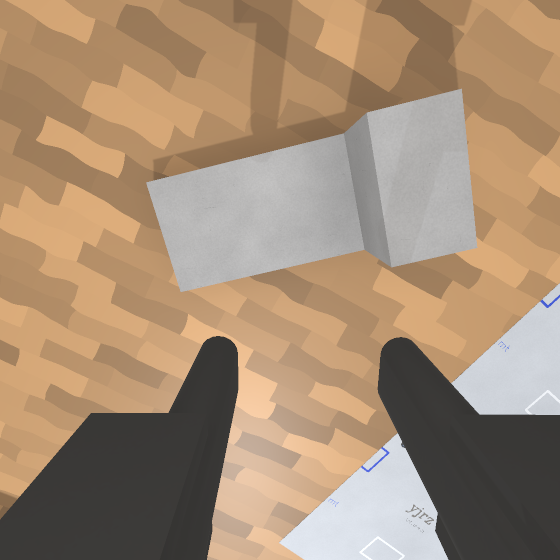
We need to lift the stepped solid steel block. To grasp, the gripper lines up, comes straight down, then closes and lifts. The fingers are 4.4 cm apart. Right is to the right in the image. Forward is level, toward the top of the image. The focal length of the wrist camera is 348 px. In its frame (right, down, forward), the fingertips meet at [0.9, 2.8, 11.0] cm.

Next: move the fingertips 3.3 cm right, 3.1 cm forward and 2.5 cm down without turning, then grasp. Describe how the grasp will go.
The fingers miss it, and close on air.

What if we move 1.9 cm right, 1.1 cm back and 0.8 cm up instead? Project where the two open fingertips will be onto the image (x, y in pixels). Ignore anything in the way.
[300, 415] and [446, 416]

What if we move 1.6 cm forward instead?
[237, 321] and [380, 322]
